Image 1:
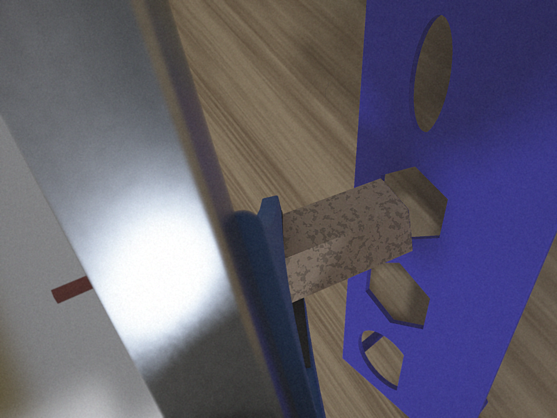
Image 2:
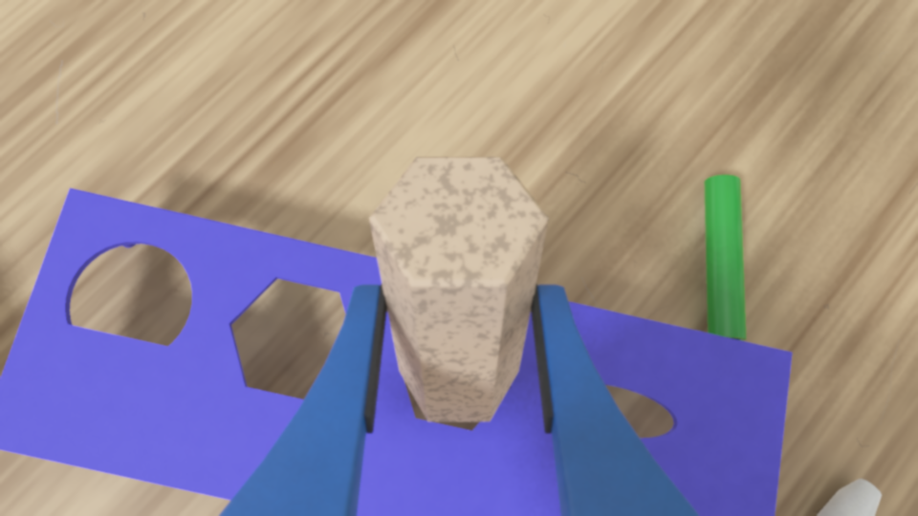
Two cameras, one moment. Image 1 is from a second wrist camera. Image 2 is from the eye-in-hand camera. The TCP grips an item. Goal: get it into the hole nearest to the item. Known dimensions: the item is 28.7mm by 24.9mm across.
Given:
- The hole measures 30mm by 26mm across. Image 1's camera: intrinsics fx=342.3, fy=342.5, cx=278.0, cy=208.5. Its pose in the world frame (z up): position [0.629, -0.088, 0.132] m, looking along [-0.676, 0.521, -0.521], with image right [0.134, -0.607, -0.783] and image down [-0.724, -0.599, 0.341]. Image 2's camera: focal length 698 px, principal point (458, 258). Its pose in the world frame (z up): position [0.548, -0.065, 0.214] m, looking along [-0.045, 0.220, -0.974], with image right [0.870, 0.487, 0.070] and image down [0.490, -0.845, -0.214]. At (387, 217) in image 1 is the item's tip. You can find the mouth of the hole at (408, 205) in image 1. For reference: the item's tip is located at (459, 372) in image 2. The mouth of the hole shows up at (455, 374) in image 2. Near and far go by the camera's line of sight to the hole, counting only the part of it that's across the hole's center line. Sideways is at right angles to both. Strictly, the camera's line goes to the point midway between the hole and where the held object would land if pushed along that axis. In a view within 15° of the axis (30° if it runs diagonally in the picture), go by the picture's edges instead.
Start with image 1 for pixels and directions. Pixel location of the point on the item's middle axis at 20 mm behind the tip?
(335, 237)

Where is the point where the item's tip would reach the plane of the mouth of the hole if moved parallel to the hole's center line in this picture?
(409, 205)

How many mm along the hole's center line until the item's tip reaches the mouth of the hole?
12.4 mm

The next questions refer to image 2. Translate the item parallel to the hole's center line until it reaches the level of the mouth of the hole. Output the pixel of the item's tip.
(455, 374)

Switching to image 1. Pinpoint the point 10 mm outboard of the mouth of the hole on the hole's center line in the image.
(391, 215)

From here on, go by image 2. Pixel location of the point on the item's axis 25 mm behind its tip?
(459, 328)

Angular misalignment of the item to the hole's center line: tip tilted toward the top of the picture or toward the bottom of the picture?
down

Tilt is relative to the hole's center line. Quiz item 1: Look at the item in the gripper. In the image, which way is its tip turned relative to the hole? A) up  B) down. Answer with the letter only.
B

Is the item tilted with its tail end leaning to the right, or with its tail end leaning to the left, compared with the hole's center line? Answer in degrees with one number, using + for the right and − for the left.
-4

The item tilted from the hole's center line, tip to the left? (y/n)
no

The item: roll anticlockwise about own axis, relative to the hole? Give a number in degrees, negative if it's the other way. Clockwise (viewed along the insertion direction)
12
